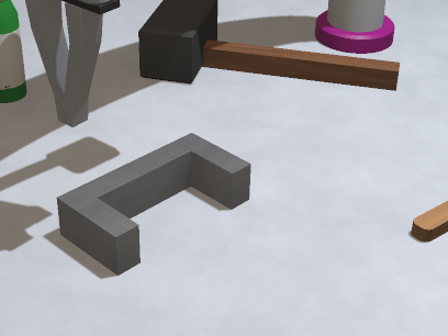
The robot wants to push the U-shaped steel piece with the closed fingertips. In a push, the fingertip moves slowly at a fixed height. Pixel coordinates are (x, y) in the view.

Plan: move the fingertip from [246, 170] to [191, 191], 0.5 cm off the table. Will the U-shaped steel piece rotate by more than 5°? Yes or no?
No
